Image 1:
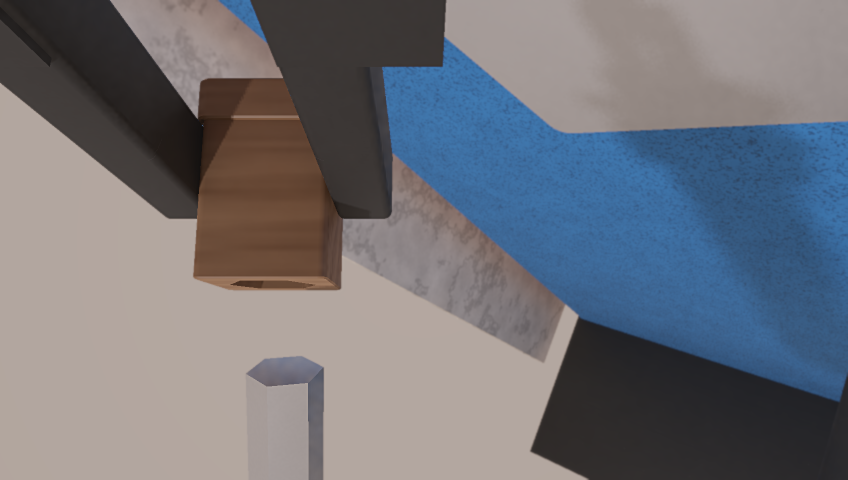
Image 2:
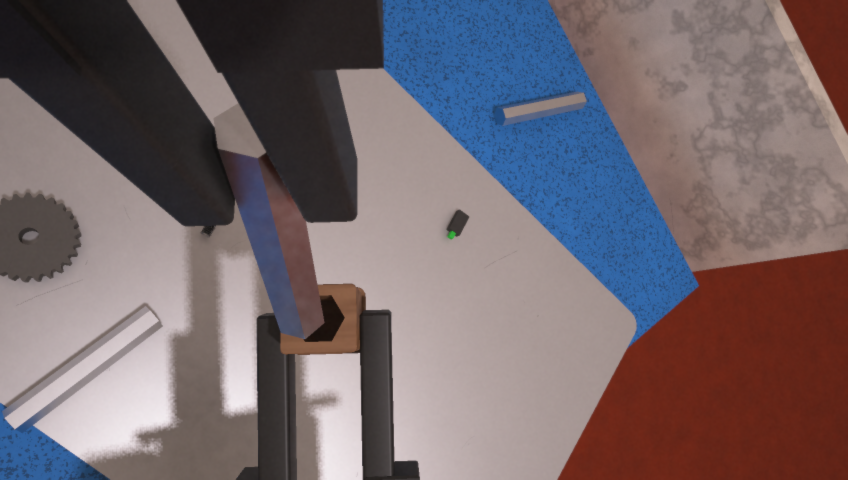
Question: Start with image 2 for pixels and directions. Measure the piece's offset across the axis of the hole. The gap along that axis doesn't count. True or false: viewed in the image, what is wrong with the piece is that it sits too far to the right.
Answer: False

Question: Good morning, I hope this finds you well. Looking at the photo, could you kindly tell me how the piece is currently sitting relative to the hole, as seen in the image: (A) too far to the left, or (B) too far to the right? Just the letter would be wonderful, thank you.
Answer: A

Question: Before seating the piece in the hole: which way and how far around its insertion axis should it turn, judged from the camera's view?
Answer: counterclockwise 16.7°

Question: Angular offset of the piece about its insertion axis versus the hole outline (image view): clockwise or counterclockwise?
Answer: clockwise

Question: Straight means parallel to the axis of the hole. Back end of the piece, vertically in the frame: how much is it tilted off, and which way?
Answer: 22.9°, up
